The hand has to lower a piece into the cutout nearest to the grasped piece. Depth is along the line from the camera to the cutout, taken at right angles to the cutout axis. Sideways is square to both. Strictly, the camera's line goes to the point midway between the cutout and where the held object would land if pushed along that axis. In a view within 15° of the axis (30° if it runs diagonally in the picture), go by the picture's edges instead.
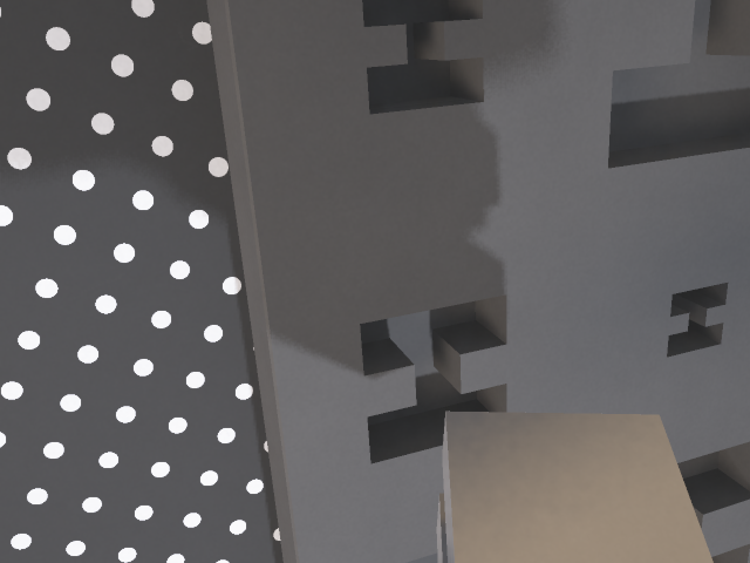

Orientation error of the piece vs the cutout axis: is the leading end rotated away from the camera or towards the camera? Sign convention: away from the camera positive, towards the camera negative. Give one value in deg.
-3
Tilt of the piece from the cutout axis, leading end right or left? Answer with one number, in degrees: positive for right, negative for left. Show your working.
Leading end at (537, 477)
10 mm back along its center line: (549, 544)
If it were straight, that would be at (580, 521)
The difference has a component of 38.1 px left
At about 7.98 px/mm, that's 38.1 / 7.98 = 4.8 mm
Its rear end leans asin(4.8 / 10) = 29° that way, so its leading end points right
=> 29
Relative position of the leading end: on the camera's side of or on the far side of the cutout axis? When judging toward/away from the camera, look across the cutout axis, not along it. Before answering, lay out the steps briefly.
Leading end at (537, 477), cutout at (438, 379)
Gap along the axis ≈ 30.7 mm
Pushed straight in, it lands at (444, 380)
Its miss has a component of 4.6 px away from the camera
Scale that way ≈ 4.65 px/mm
Offset = 4.6 / 4.65 = 1.0 mm
=> Far side
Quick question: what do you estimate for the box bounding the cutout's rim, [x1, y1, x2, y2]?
[359, 297, 506, 459]
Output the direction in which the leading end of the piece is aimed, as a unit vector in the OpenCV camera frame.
[0.03, -0.63, 0.78]
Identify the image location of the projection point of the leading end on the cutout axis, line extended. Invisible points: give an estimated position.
(530, 477)
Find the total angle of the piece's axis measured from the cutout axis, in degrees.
29
